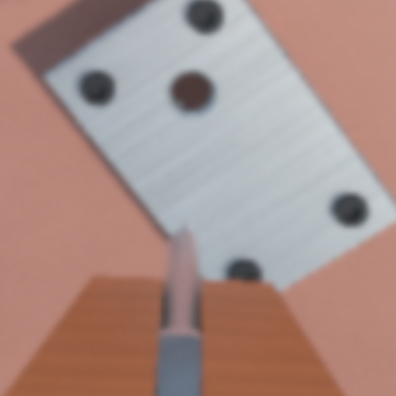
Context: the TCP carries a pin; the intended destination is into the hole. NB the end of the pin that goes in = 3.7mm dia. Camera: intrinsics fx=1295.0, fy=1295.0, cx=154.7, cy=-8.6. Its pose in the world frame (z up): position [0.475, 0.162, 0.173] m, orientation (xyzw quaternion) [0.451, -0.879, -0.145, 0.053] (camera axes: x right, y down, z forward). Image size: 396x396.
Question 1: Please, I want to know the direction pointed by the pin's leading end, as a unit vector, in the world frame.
[0.00, 0.00, -1.00]

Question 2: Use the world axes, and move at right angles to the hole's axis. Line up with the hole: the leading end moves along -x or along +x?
-x

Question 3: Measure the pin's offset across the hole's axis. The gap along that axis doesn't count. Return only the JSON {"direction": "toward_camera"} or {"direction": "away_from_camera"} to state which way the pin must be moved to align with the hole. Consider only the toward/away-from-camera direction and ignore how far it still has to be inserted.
{"direction": "away_from_camera"}

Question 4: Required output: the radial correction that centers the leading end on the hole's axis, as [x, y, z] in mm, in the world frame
[-1.6, 0.9, 0.0]

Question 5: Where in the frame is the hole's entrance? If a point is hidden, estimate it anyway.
(191, 94)

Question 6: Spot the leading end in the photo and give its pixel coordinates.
(185, 223)

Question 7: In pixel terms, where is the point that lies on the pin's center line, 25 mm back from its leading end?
(179, 359)

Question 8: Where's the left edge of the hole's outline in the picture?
(169, 93)

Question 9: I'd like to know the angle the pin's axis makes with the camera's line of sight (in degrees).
27.8°

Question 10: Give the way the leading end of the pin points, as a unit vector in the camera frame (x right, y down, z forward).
[0.04, -0.30, 0.95]

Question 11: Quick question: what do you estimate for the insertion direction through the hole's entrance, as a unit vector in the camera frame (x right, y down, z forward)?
[0.04, -0.30, 0.95]

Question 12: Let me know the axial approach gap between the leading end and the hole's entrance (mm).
40.6 mm

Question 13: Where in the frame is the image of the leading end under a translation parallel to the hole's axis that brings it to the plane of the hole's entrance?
(189, 81)

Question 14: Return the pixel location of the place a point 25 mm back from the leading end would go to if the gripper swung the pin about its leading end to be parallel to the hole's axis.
(180, 359)
